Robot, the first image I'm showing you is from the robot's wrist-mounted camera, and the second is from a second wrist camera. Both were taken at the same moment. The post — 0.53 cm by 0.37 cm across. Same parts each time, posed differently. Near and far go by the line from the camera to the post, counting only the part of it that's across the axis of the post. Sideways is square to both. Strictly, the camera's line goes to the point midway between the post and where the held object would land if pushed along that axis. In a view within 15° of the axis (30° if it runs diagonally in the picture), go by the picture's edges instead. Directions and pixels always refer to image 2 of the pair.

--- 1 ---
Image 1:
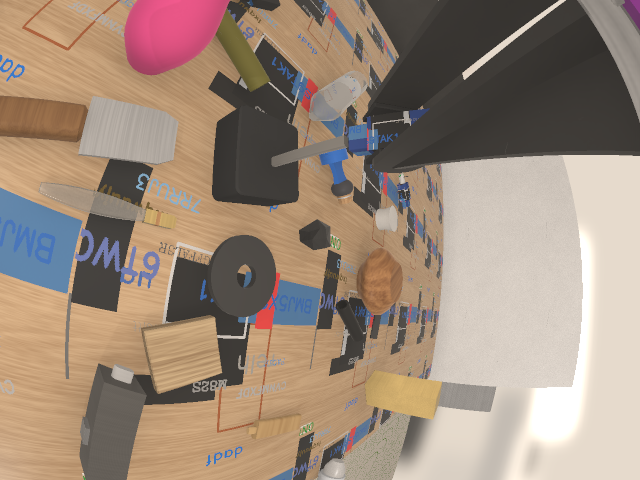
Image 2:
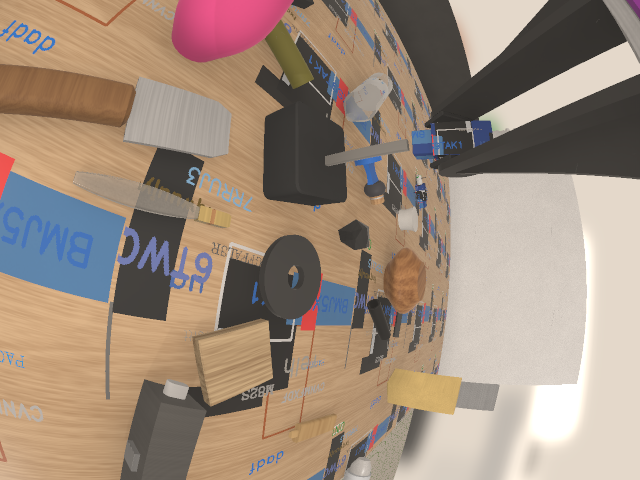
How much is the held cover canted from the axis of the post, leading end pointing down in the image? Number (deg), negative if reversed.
-5
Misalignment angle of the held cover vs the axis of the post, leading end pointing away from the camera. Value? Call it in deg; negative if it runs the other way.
-2
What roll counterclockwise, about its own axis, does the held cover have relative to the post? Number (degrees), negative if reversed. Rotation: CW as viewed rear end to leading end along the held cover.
0
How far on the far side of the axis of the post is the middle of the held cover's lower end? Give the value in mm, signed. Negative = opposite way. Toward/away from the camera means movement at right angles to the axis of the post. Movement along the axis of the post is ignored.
1.8
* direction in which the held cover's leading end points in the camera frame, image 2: [-0.84, -0.04, 0.54]

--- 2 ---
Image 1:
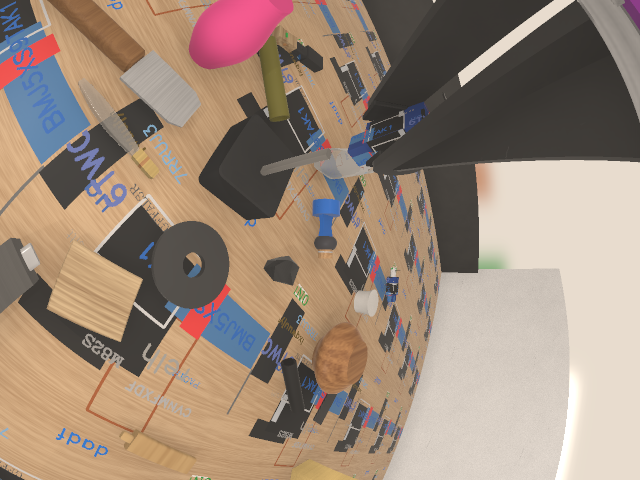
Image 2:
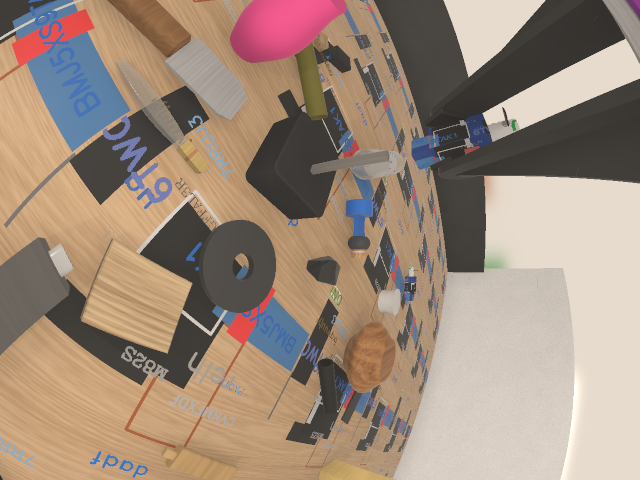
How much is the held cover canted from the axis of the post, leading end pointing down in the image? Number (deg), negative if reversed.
8
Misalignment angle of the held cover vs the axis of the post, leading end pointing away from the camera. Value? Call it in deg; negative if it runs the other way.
3
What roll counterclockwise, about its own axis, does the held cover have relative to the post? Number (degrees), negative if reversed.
-3
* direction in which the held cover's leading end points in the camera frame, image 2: [-0.75, 0.13, 0.65]

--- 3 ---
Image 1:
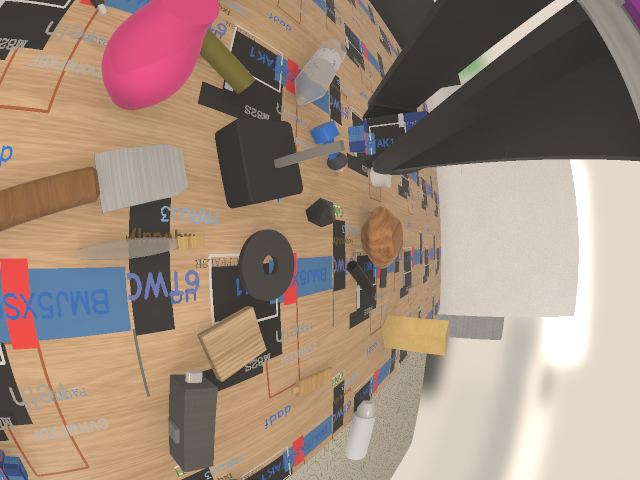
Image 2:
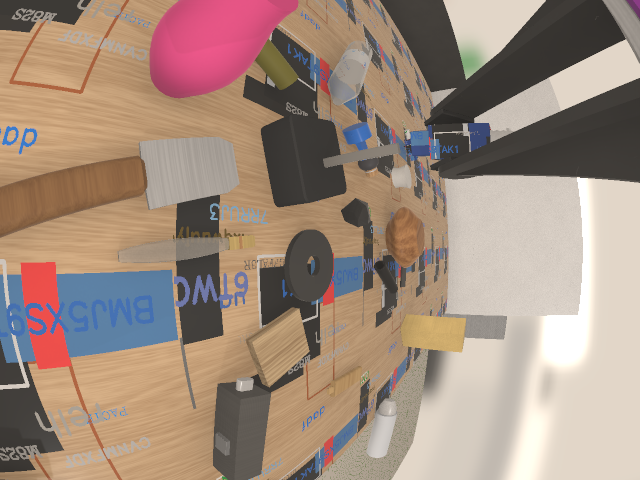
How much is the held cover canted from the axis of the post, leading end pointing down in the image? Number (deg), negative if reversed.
-6
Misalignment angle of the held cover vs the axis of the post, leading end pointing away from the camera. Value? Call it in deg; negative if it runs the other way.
7
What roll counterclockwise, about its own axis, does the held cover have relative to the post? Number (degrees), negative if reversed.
-1
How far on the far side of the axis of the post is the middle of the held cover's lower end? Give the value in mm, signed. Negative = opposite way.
-5.6
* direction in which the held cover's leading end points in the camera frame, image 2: [-0.75, -0.12, 0.65]

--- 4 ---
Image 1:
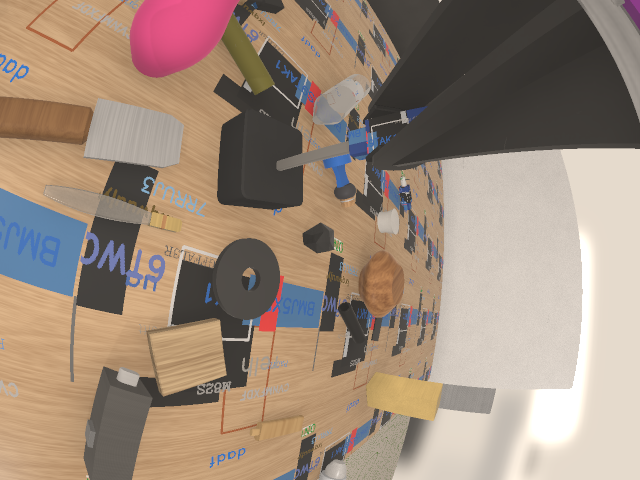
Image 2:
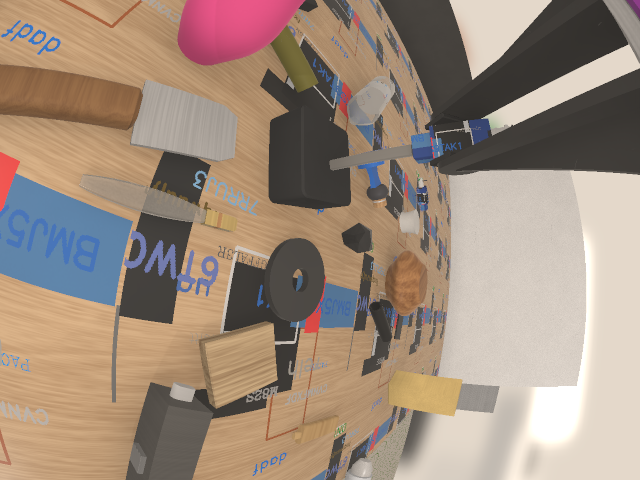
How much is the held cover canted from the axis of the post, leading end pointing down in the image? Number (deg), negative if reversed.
0
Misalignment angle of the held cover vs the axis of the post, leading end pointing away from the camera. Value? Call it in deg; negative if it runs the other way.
0
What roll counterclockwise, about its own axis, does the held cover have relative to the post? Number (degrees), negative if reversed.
0
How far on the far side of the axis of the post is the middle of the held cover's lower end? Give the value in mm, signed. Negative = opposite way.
0.0
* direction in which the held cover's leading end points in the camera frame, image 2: [-0.81, 0.02, 0.58]
